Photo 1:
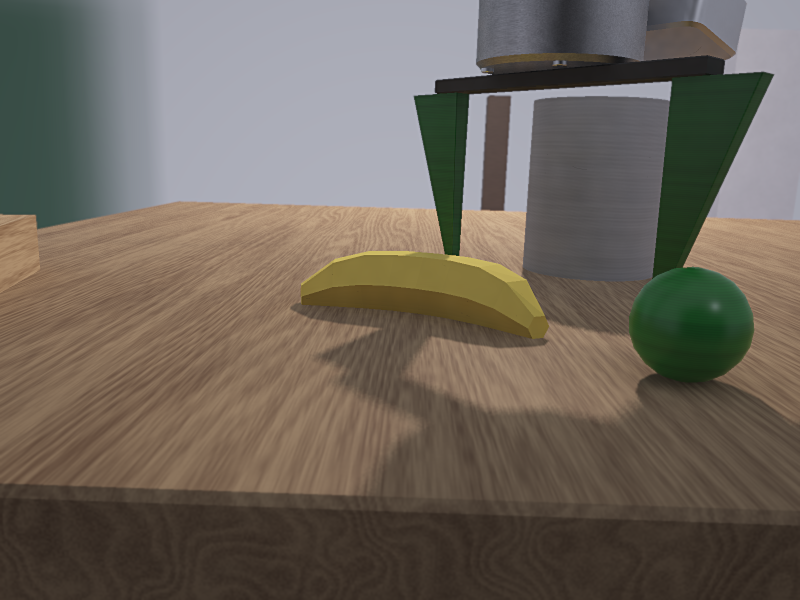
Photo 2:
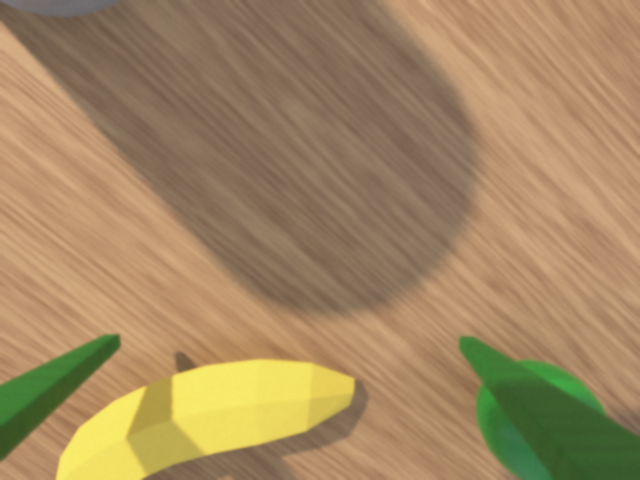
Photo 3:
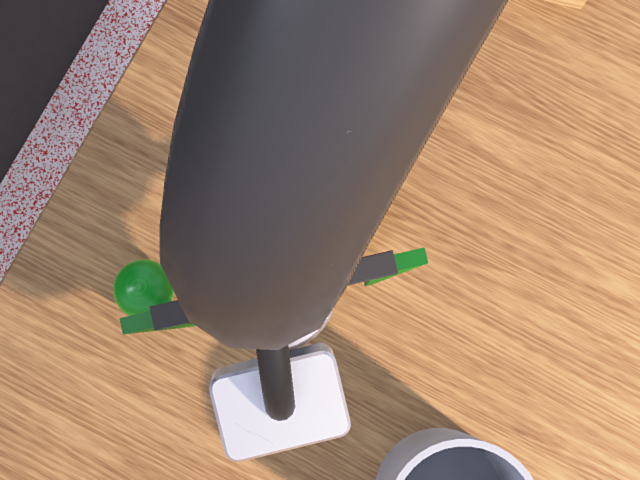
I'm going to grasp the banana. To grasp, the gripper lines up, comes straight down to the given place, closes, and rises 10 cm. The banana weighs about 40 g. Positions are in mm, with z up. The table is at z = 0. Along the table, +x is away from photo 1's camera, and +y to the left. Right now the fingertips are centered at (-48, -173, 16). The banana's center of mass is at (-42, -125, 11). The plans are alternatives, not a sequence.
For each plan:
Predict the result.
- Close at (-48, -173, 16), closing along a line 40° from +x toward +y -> The fingers miss it, and close on air.
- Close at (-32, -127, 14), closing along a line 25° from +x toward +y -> It slips out of the fingers as they lift.
